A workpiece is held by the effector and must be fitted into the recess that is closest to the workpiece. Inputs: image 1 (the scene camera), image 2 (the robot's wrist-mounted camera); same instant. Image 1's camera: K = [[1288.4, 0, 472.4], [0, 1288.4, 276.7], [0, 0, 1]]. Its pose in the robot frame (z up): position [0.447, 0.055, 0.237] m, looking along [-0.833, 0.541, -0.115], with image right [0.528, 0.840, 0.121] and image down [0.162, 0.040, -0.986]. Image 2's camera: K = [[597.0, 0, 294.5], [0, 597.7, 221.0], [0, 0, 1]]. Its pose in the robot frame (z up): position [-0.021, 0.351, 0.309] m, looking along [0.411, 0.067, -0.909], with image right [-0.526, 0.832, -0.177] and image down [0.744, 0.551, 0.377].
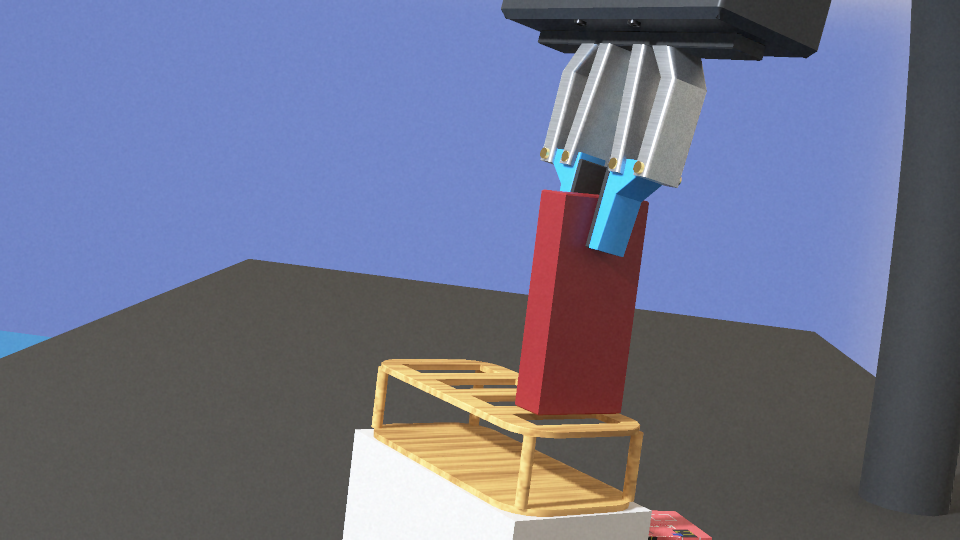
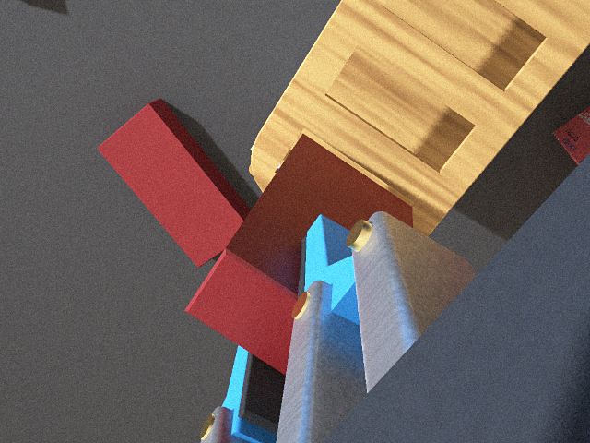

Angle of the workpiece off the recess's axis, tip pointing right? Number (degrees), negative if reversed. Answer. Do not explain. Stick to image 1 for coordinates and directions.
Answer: 0
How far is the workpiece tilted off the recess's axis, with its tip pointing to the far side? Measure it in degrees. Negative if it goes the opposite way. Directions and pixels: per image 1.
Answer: 0
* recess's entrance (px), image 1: (567, 418)
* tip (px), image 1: (568, 409)
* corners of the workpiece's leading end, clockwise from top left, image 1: (516, 406), (596, 404), (618, 413), (538, 415)
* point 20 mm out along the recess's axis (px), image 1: (574, 370)
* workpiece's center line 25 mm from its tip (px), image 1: (575, 349)
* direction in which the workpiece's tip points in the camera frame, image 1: [-0.12, 0.99, 0.11]
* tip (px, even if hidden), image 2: (343, 189)
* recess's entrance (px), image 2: (344, 187)
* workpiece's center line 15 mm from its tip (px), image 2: (338, 206)
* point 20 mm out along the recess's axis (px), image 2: (337, 209)
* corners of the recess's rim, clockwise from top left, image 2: (303, 127), (415, 203), (382, 244), (274, 172)
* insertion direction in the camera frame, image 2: [0.18, -0.38, 0.91]
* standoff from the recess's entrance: 3.4 mm
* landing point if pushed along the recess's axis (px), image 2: (344, 186)
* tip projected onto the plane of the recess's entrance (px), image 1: (566, 418)
